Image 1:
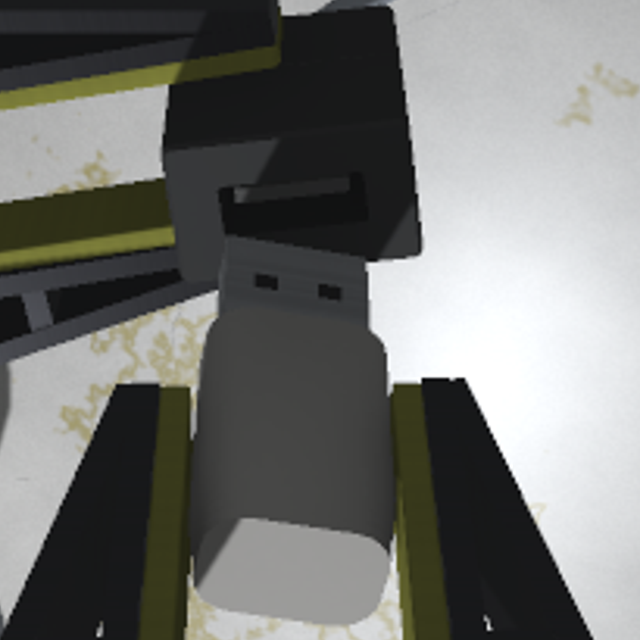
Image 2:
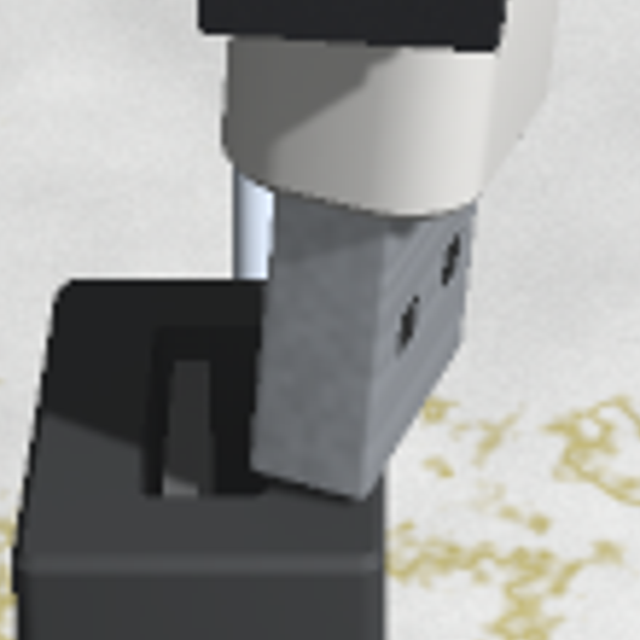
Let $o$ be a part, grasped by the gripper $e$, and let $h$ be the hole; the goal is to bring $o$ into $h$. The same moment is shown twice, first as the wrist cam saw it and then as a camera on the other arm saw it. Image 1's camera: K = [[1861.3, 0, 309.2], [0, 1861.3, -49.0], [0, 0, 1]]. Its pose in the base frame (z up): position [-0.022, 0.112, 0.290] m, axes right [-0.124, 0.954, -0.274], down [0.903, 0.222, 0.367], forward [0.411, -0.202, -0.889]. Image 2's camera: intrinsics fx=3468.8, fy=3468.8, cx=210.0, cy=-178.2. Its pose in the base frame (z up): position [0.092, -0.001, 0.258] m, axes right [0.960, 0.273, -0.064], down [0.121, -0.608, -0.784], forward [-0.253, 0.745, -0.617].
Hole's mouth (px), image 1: [293, 204]
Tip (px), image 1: [292, 266]
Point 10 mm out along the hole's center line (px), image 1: [294, 267]
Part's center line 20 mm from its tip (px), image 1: [292, 429]
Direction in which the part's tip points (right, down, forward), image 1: [-0.01, -0.46, 0.89]
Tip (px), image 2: [358, 408]
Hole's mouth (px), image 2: [208, 407]
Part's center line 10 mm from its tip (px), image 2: [382, 175]
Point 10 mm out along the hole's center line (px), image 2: [202, 172]
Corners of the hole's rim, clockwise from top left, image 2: [154, 326], [275, 325], [268, 496], [136, 496]
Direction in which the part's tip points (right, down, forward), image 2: [-0.07, 0.92, 0.39]
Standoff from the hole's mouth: 0 mm
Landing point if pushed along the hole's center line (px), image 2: [358, 418]
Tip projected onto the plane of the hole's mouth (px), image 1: [292, 263]
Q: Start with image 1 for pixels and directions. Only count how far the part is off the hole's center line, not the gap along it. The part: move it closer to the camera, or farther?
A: Closer
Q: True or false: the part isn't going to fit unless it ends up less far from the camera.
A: True
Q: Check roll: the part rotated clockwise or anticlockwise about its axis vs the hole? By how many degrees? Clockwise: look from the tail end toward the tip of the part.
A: Clockwise, 19 degrees
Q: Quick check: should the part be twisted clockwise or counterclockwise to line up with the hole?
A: counterclockwise
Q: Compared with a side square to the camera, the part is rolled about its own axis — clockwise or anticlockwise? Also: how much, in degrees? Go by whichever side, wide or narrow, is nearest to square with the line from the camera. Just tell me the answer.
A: Clockwise, 11 degrees
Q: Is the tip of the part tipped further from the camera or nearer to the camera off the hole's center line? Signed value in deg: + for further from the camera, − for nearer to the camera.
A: -6
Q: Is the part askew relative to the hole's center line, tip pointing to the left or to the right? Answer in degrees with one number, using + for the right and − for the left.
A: +1
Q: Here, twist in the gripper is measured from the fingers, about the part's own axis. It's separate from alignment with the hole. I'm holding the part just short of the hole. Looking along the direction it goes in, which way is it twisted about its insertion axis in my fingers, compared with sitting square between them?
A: Clockwise
